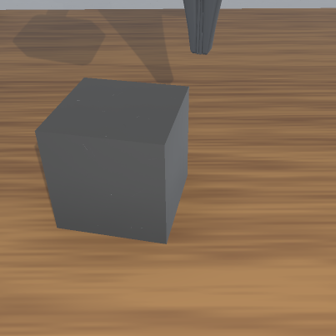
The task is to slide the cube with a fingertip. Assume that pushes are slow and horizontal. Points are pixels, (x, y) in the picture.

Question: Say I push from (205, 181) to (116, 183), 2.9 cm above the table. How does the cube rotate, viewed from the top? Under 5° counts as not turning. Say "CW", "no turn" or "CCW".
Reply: CW
